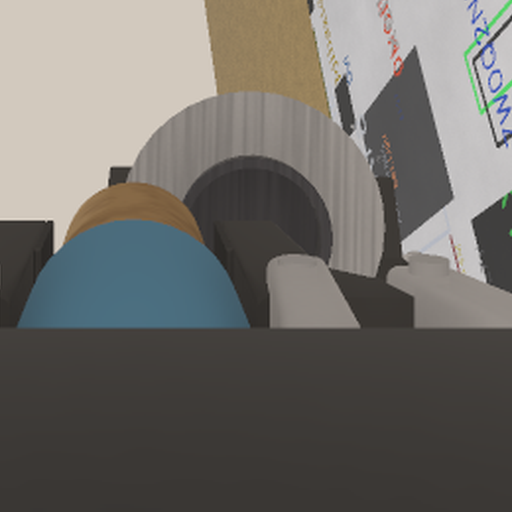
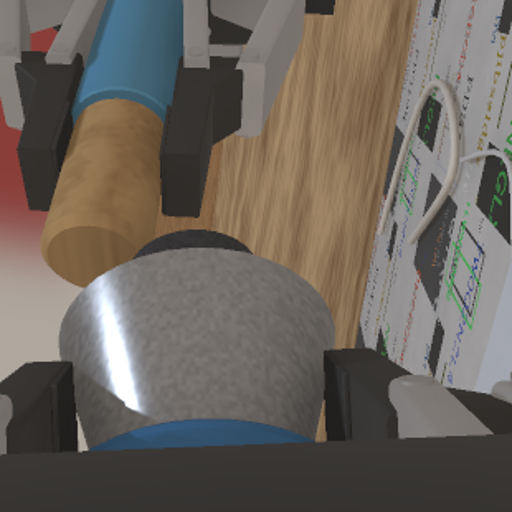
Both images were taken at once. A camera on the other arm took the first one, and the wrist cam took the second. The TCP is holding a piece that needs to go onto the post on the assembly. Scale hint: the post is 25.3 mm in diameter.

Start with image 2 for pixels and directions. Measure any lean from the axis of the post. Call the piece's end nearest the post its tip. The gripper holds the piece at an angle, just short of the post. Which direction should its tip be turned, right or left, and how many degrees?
Right, 5 degrees
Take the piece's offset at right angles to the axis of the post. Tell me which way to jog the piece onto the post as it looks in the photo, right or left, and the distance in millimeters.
Left, 22.5 millimeters
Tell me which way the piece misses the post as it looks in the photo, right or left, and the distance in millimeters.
Right, 22.5 millimeters
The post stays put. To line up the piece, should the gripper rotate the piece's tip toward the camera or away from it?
Rotate the tip 5° toward the camera.
